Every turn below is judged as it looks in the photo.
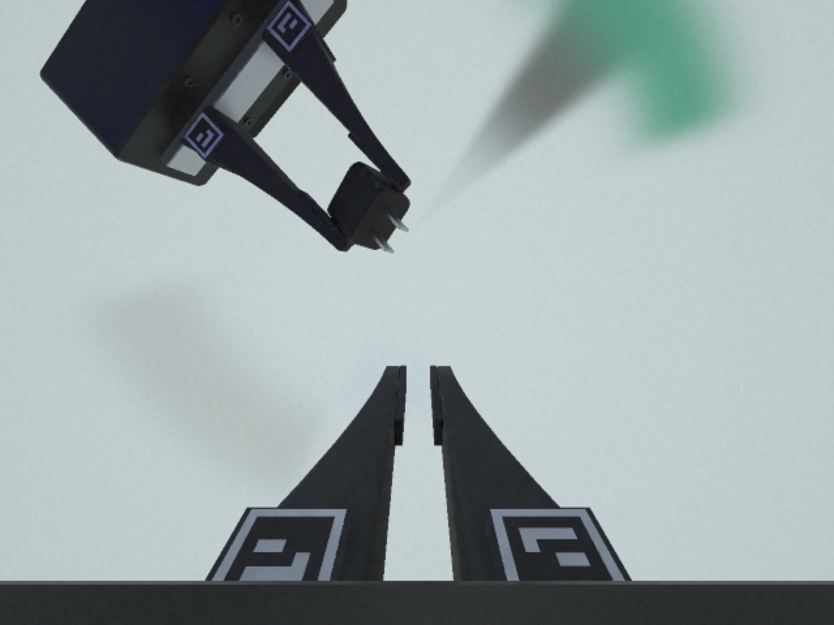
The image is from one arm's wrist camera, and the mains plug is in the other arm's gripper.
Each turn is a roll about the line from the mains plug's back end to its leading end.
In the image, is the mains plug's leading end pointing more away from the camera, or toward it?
toward

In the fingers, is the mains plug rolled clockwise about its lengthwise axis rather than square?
no

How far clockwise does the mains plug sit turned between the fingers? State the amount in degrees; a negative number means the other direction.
-14.9
